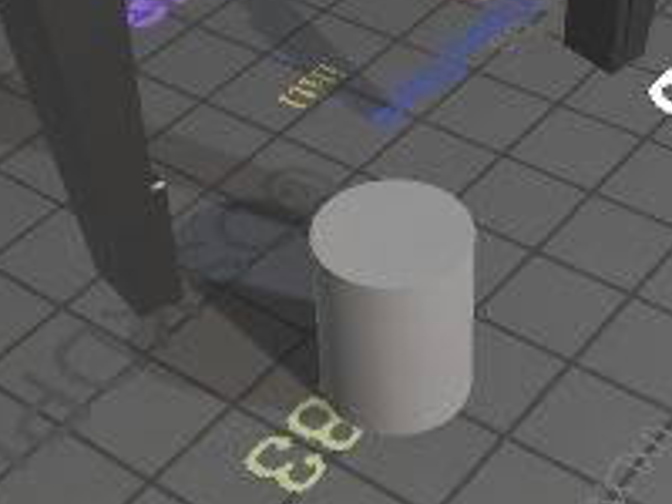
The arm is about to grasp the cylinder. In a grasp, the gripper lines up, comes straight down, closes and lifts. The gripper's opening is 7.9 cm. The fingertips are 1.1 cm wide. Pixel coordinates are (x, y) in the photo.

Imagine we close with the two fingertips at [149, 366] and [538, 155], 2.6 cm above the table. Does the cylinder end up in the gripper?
Yes
